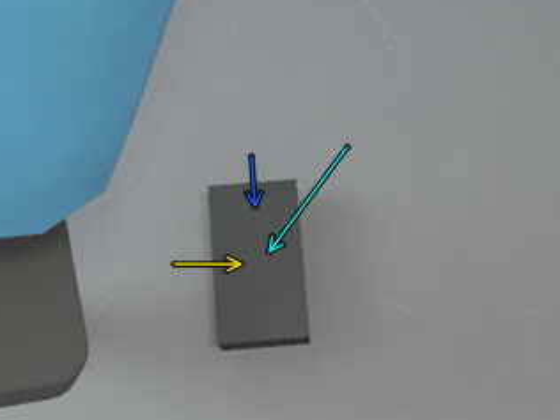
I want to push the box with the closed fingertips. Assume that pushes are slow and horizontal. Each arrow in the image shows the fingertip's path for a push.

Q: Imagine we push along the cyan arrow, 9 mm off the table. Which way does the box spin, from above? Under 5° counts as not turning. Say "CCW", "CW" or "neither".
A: CCW
